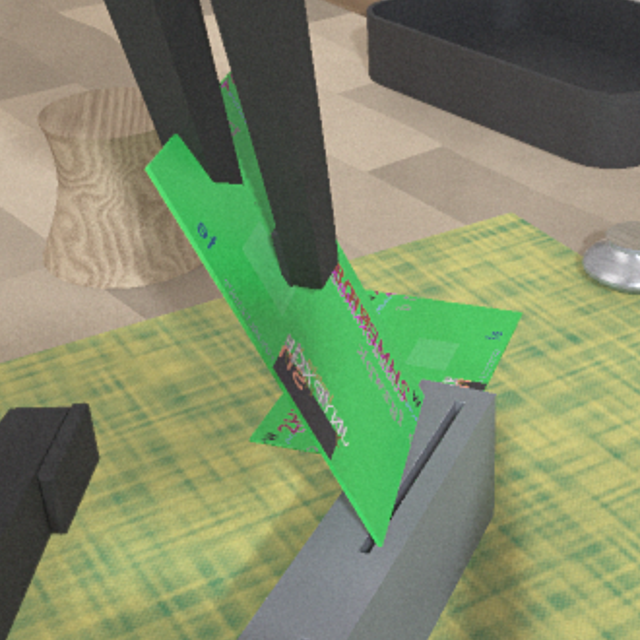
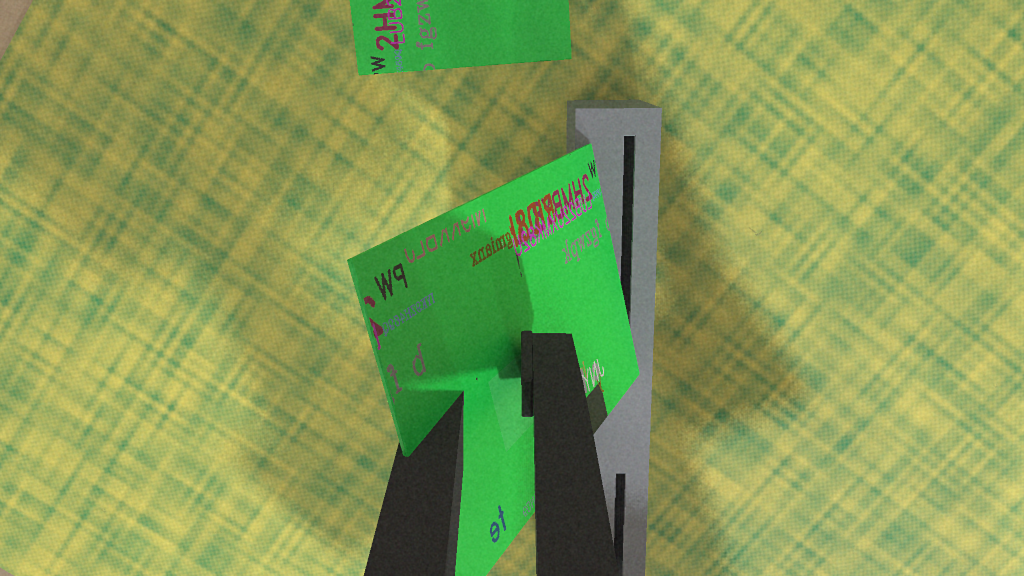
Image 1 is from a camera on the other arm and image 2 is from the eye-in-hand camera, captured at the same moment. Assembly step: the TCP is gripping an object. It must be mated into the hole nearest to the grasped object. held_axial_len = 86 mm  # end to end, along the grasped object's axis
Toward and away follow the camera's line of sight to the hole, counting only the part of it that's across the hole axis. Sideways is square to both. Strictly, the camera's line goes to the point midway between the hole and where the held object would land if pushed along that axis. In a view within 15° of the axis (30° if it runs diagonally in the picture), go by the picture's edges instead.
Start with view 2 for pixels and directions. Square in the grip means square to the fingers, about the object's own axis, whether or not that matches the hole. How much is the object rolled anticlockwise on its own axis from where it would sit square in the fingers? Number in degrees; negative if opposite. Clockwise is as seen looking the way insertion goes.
14

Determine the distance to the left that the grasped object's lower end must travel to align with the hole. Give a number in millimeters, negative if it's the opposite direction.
-2.4

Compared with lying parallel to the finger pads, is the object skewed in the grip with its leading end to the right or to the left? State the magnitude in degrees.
25° right

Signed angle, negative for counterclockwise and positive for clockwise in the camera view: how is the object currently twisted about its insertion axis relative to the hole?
-13°
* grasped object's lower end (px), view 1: [403, 465]
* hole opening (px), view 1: [415, 470]
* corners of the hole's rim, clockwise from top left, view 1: [455, 400], [464, 402], [368, 552], [358, 550]
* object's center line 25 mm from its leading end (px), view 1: [349, 372]
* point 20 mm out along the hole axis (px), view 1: [413, 392]
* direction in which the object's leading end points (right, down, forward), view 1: [0.43, 0.81, 0.41]
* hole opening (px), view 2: [626, 261]
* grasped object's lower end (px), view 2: [614, 262]
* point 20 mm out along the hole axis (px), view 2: [638, 284]
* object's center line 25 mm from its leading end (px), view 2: [572, 299]
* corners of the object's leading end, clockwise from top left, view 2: [589, 150], [593, 149], [638, 368], [635, 368]
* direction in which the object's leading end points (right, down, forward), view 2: [0.44, -0.31, 0.84]
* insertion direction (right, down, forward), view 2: [0.01, -0.26, 0.97]
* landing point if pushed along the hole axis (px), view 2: [614, 261]
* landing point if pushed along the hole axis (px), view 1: [403, 468]

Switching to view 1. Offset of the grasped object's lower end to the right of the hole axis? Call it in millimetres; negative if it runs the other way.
-2.5

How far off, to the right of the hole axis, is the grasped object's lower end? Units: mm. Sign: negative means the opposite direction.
-2.5
